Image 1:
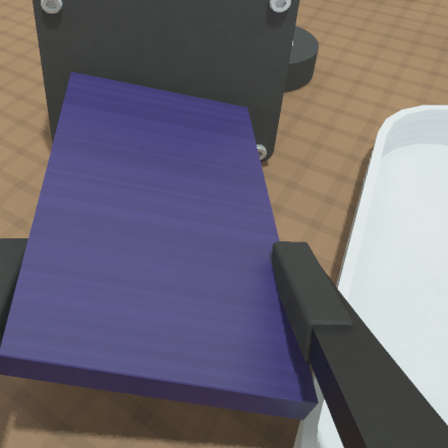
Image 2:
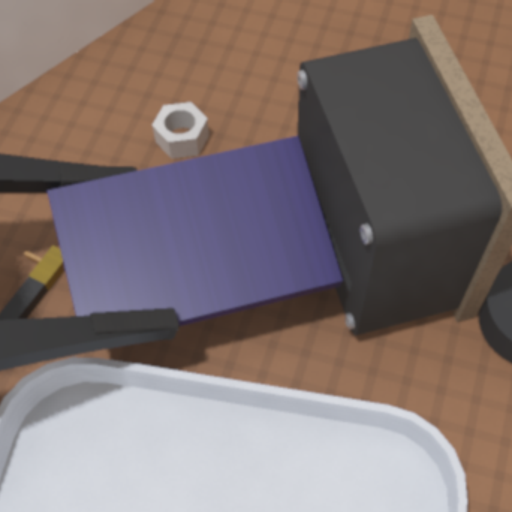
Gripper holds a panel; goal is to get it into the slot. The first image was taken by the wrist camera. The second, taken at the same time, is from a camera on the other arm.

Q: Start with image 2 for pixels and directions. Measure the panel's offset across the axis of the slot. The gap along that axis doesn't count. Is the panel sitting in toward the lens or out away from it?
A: in
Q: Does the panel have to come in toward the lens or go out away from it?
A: out
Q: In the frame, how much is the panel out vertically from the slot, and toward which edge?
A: 5.0 mm, toward the top edge
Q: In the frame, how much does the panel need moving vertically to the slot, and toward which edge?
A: 5.0 mm, toward the bottom edge
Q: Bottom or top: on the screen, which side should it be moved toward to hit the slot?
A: bottom
